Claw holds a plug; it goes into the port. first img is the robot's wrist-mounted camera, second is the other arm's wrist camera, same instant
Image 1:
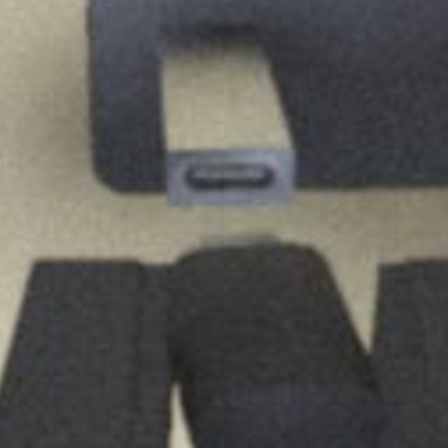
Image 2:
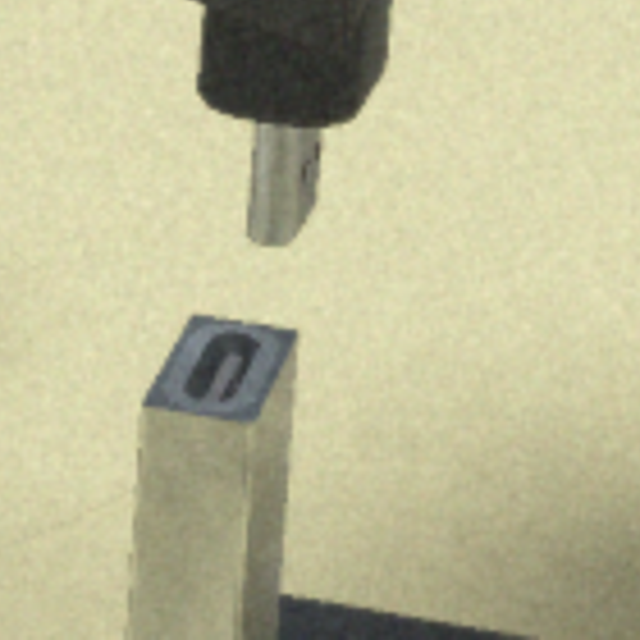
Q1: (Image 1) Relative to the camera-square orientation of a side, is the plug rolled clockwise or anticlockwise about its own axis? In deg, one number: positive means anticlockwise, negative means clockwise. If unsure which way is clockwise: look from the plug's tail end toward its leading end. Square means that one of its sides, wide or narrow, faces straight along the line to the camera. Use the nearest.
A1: -15
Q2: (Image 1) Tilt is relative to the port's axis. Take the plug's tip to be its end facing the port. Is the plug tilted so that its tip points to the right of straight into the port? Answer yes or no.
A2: no
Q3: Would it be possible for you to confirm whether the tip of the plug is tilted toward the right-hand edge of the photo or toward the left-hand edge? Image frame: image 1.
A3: It is tilted toward the left-hand edge.
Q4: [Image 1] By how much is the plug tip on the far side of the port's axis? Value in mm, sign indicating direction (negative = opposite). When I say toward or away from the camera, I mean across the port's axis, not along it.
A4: 2.5
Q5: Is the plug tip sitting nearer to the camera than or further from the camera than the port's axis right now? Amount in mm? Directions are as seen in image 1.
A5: 2.5 mm further
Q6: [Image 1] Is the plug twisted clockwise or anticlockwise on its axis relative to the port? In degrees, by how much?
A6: 0 degrees
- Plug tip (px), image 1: (234, 245)
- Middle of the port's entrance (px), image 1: (230, 177)
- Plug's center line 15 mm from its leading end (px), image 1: (262, 340)
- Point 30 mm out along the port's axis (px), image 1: (260, 362)
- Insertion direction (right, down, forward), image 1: [-0.05, -0.35, 0.94]
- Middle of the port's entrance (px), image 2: (222, 367)
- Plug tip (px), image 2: (281, 222)
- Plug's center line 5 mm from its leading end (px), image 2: (289, 126)
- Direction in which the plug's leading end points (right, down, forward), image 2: [-0.08, 0.99, 0.10]
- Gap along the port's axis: 8.3 mm
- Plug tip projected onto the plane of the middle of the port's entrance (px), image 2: (270, 376)
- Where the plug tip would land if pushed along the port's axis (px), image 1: (227, 202)
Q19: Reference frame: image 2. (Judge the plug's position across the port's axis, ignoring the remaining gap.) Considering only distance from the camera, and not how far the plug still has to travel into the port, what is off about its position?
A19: It is too close to the camera
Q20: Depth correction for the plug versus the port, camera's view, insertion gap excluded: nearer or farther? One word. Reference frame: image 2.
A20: farther
